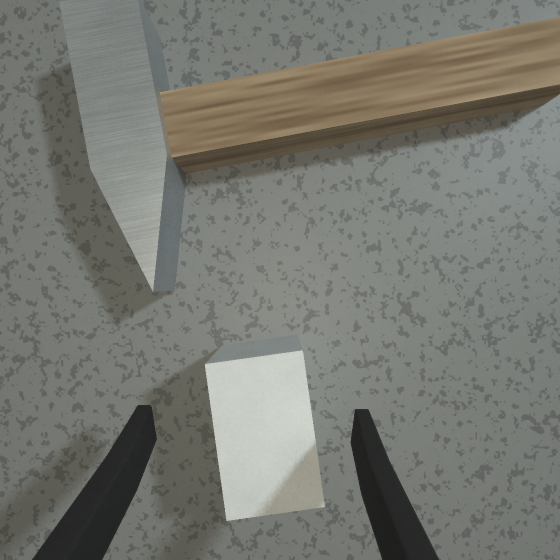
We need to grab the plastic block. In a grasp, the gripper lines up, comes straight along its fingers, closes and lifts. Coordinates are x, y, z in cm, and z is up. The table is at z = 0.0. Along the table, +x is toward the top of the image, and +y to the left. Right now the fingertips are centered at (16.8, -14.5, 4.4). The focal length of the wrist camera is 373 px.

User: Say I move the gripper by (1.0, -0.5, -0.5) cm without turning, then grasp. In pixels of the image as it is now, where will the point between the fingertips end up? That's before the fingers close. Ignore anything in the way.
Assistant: (267, 392)

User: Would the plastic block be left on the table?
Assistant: No

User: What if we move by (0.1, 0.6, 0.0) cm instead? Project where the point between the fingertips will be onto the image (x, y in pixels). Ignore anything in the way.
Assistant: (238, 423)

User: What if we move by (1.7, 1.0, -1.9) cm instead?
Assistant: (232, 366)

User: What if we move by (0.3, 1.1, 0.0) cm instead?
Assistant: (224, 416)

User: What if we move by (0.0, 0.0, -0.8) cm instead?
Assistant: (254, 417)
